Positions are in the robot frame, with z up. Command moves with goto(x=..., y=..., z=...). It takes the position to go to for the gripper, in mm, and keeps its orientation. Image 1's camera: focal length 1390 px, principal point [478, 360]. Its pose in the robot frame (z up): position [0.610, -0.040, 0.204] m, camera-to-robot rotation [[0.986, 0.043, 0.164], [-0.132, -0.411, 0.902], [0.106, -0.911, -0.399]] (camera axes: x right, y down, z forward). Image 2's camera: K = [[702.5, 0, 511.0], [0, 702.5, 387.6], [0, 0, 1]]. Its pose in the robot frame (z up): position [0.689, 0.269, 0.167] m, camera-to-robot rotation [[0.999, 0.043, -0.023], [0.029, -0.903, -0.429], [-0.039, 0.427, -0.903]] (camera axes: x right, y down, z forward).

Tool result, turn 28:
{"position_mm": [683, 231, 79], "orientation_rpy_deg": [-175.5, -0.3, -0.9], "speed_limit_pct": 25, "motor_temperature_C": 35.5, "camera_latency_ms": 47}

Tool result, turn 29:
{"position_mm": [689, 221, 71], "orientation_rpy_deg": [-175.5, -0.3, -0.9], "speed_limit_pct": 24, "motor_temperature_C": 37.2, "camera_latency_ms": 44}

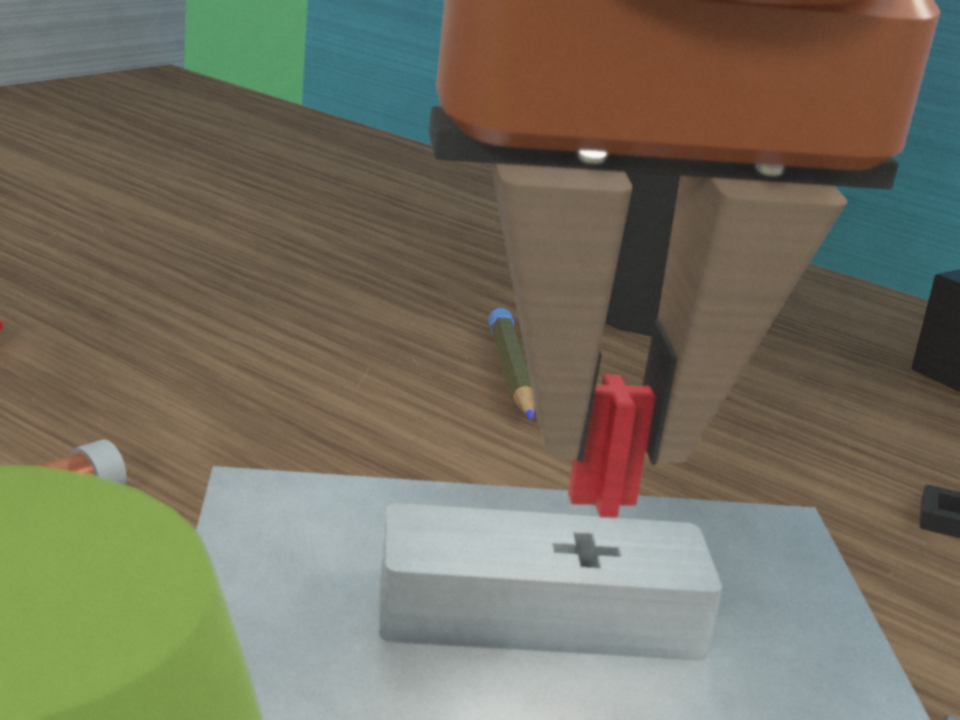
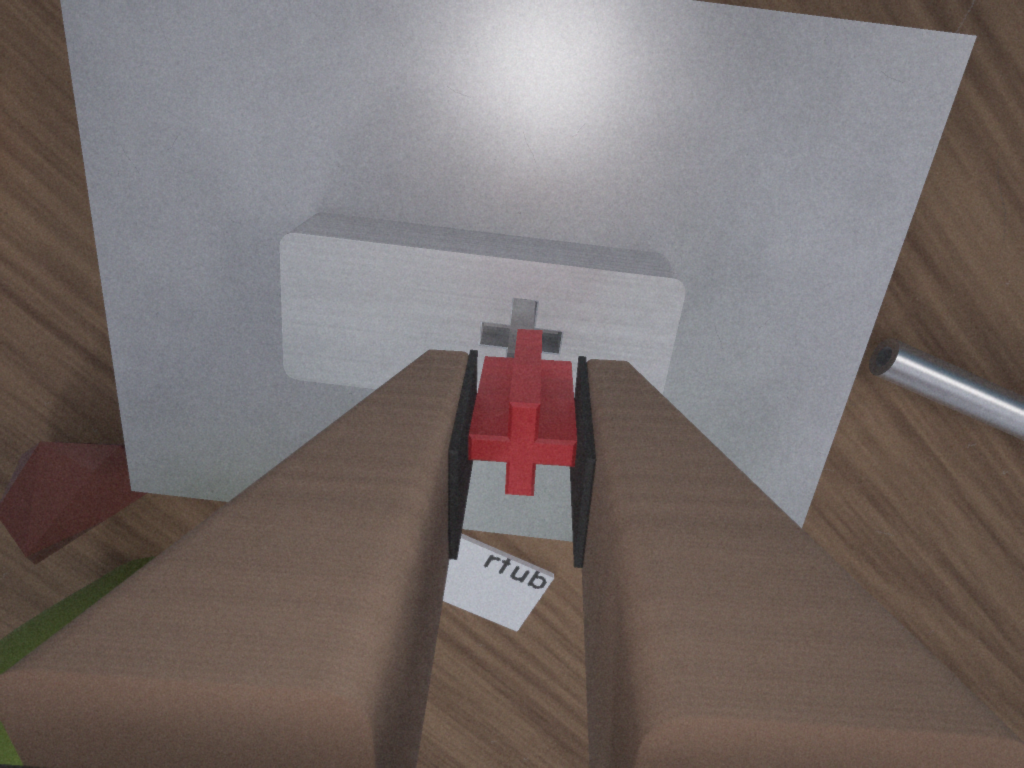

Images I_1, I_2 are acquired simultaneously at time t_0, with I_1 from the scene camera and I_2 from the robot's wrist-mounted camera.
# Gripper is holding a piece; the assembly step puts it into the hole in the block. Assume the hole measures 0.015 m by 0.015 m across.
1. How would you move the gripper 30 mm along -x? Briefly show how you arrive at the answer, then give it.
Now at [689, 221, 71]
Move by [-30, 0, 0]
x: 689 - 30 = 659
y: 221 + 0 = 221
z: 71 + 0 = 71
=> goto(x=659, y=221, z=71)
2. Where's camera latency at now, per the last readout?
44 ms
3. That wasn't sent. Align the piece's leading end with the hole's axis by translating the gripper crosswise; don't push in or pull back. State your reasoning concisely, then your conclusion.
Now at [689, 221, 71]
Move by [-2, 1, 0]
x: 689 - 2 = 687
y: 221 + 1 = 222
z: 71 + 0 = 71
=> goto(x=687, y=222, z=71)
